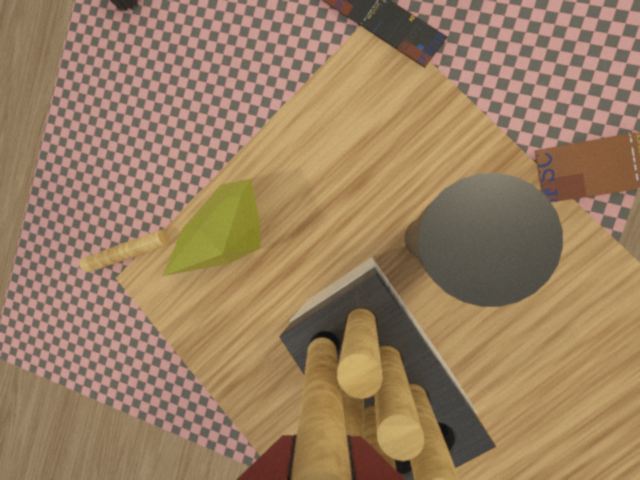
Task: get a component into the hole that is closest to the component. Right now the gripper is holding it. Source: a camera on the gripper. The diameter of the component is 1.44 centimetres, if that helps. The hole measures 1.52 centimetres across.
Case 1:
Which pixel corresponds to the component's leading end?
[322, 352]
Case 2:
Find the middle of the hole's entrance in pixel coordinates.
[325, 346]
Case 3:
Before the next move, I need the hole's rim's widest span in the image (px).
30 px
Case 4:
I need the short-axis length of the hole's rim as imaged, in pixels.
28 px
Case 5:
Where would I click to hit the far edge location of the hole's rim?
[320, 359]
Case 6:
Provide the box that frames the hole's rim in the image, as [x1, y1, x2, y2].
[311, 332, 339, 360]
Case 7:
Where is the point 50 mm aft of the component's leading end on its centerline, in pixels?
[321, 413]
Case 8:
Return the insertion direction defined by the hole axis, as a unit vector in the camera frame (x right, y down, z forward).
[0.15, -0.01, 0.99]
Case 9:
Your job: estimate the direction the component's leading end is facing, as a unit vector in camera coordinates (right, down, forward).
[0.01, -0.02, 1.00]
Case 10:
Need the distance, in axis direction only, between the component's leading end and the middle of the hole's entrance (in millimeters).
6.0 mm
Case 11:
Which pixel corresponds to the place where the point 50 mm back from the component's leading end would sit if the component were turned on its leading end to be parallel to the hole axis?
[300, 411]
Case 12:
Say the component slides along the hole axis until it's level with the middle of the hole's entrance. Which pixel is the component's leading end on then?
[323, 347]
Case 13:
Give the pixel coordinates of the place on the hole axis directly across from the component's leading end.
[323, 350]
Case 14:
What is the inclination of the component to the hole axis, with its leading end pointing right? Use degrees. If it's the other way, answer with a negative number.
-8
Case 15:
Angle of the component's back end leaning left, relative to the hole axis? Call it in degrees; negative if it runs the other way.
-8
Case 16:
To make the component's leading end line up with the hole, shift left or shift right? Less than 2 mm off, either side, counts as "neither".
neither
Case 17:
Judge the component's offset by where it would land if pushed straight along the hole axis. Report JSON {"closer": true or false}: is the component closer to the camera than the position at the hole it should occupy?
{"closer": false}
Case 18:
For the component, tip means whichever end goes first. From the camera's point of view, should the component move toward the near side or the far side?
Toward the near side.
